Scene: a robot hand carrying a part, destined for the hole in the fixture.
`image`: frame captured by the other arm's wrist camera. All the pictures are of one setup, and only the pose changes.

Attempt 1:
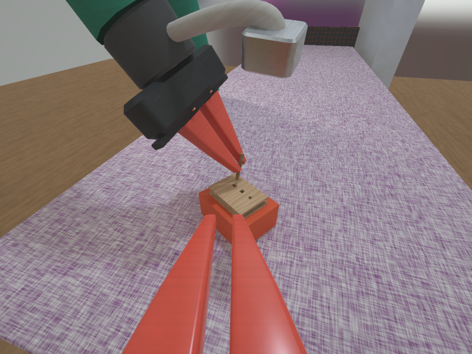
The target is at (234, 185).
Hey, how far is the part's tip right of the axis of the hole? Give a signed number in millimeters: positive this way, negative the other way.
3.1

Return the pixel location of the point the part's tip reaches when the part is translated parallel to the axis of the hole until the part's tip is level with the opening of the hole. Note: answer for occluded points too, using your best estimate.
(236, 182)

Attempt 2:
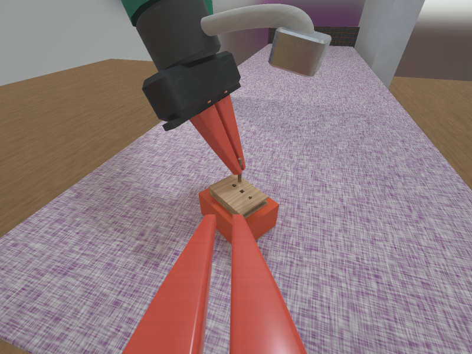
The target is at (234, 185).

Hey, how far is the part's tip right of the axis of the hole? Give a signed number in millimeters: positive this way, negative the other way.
6.5

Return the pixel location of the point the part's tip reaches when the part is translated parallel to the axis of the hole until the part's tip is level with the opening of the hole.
(239, 181)

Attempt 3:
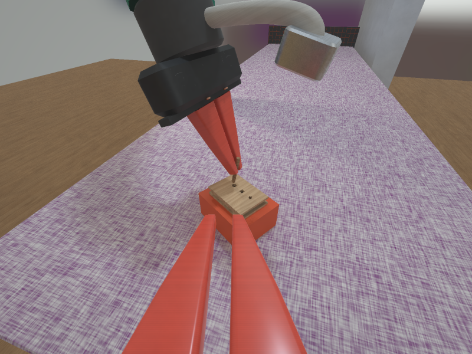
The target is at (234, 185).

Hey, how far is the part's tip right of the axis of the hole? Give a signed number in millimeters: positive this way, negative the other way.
-1.2

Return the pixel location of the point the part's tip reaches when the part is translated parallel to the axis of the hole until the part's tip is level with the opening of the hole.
(233, 185)

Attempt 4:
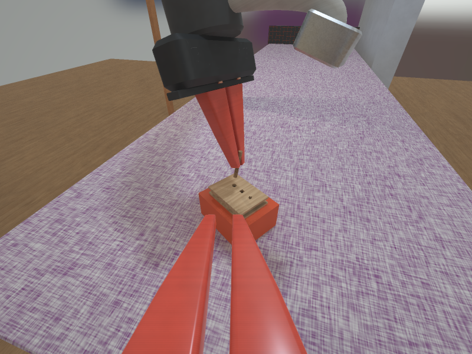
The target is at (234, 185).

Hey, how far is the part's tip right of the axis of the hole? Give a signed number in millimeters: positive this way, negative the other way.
1.2

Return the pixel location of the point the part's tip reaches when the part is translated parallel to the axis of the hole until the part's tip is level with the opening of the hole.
(235, 186)

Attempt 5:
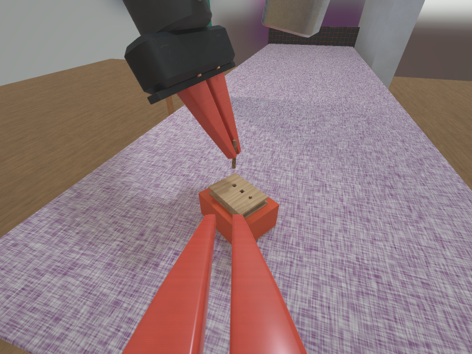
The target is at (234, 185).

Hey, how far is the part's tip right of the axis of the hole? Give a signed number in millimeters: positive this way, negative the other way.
-0.5

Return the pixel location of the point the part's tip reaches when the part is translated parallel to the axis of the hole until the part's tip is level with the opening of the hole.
(233, 183)

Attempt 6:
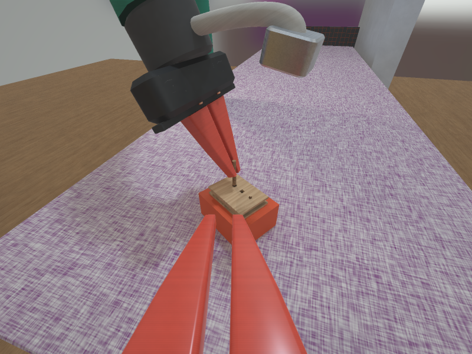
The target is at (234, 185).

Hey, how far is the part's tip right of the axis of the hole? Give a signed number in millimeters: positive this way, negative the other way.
0.0

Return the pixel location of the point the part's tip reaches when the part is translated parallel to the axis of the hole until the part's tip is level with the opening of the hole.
(234, 185)

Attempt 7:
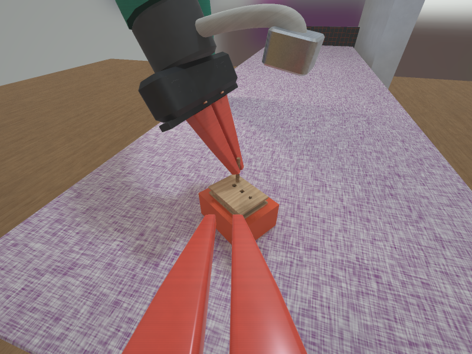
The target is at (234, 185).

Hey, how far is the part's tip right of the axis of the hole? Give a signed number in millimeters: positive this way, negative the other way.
3.9

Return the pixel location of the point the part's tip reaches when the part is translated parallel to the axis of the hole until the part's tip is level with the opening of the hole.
(237, 181)

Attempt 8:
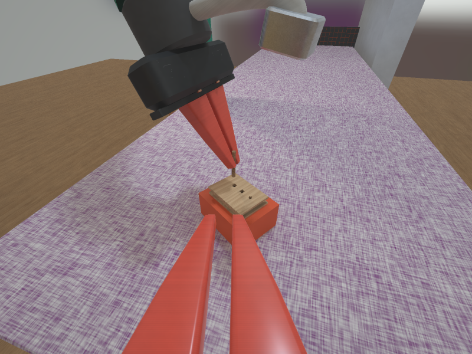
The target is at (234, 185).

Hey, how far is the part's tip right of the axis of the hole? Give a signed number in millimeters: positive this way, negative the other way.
-0.9

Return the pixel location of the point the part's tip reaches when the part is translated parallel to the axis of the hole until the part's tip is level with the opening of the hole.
(233, 183)
